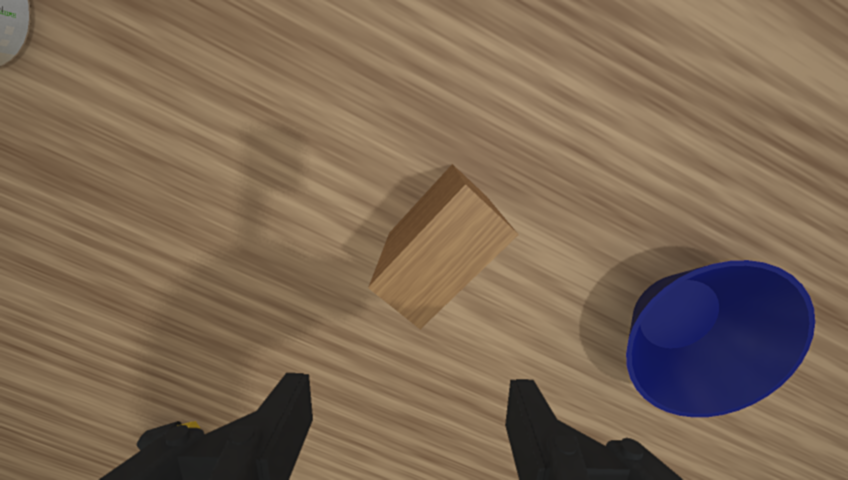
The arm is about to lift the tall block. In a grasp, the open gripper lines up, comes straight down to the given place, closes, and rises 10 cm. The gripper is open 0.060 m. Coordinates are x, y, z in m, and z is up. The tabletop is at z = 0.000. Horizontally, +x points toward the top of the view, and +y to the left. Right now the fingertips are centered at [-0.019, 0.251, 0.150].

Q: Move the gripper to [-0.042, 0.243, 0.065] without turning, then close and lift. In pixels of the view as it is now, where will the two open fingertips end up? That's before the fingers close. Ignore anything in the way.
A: [378, 321] and [487, 324]

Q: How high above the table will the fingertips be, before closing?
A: 0.065 m

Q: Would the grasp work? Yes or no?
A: No
